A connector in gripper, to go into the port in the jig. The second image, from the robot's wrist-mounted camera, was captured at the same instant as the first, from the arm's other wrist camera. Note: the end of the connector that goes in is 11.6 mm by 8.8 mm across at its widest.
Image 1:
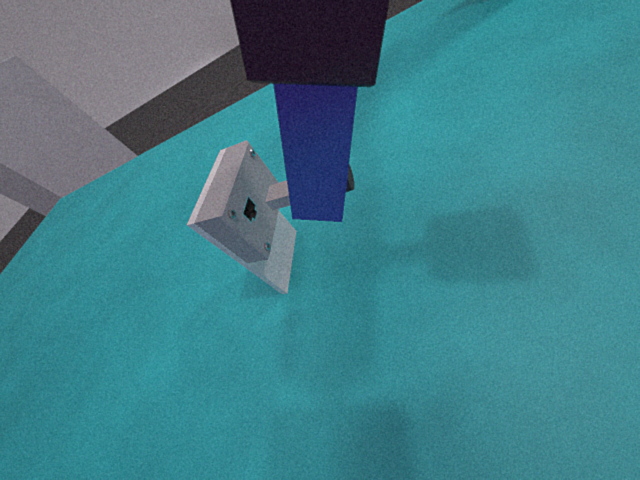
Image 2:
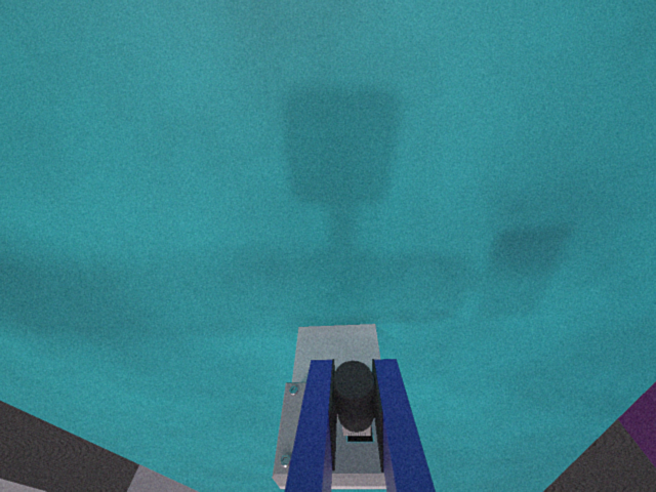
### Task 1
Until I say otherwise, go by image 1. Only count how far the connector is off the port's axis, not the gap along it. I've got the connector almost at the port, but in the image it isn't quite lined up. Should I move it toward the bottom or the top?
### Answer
bottom

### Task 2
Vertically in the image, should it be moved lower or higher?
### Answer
Lower

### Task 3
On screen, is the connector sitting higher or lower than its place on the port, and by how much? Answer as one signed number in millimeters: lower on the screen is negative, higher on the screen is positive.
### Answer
+2.8 mm
